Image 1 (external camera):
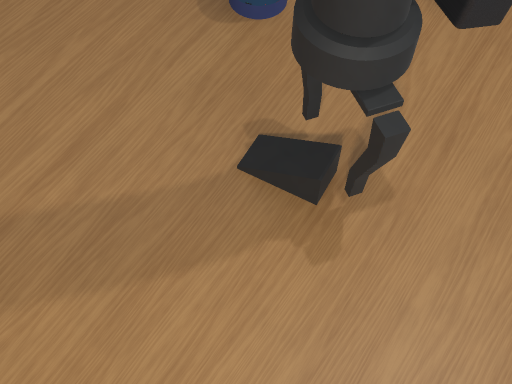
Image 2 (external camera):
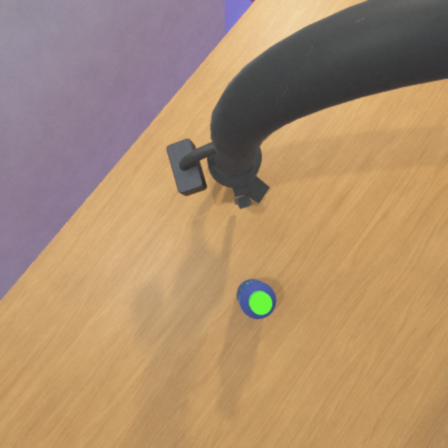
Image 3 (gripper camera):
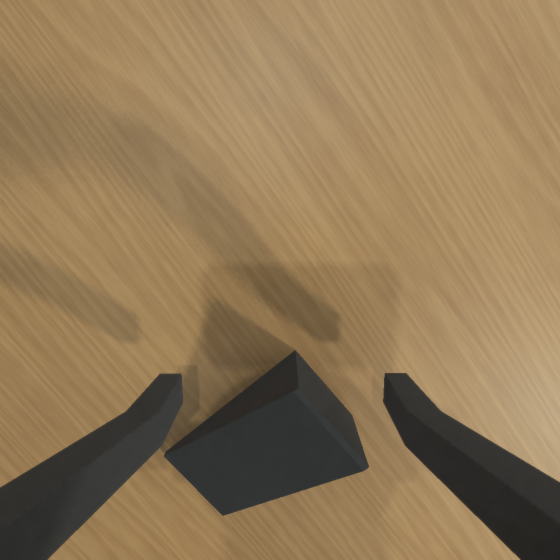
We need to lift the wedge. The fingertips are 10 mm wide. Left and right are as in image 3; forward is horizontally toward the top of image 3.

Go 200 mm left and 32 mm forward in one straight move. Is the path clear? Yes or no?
No
